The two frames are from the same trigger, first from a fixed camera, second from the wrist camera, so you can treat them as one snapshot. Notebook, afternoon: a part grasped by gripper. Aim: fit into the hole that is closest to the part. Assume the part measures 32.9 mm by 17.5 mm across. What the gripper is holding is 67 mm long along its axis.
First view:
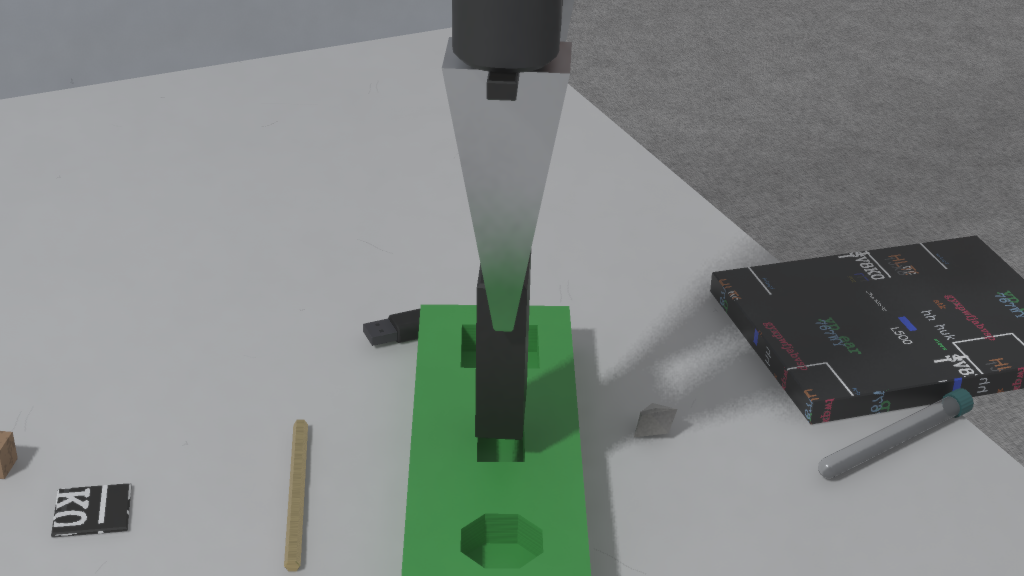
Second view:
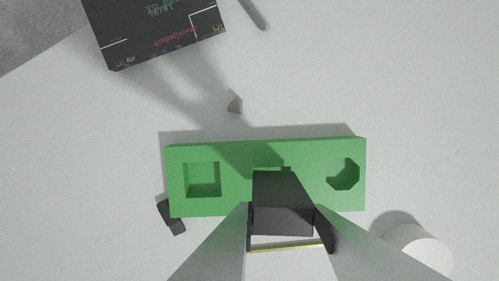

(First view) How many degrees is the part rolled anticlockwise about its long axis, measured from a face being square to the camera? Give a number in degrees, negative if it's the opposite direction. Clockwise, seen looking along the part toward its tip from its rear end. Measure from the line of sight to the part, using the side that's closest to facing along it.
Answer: -3

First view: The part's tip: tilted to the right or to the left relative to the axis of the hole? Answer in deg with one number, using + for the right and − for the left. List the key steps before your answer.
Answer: Tip at (501, 414)
30 mm back along its center line: (502, 348)
If it were straight, that would be at (502, 348)
The difference has a component of 0.0 px to the right
At about 2.72 px/mm, that's 0.0 / 2.72 = 0.0 mm
Its rear end leans asin(0.0 / 30) = 0° that way
Answer: 0

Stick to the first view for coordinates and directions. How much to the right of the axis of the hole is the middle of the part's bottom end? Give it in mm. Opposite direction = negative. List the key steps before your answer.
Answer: Tip at (501, 414), hole at (500, 434)
Gap along the axis ≈ 9.6 mm
Pushed straight in, it lands at (501, 434)
Its miss has a component of 0.2 px to the right
Scale that way ≈ 2.63 px/mm
Offset = 0.2 / 2.63 = 0.1 mm
Answer: +0.1

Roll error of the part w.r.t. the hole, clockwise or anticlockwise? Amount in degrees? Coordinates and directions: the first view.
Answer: Clockwise, 4°
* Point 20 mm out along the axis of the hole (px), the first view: (501, 392)
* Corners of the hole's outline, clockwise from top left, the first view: (477, 408), (523, 409), (525, 462), (477, 461)
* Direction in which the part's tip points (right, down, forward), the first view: [-0.02, 0.85, 0.53]
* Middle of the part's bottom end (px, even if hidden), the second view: (272, 180)
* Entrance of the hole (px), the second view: (271, 177)
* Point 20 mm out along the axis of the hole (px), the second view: (273, 185)
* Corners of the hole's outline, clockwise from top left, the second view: (252, 167), (290, 166), (291, 186), (253, 187)
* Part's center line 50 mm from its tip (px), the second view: (279, 207)
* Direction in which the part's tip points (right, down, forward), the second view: [0.02, -0.14, 0.99]
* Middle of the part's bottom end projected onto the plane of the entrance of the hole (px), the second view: (271, 177)
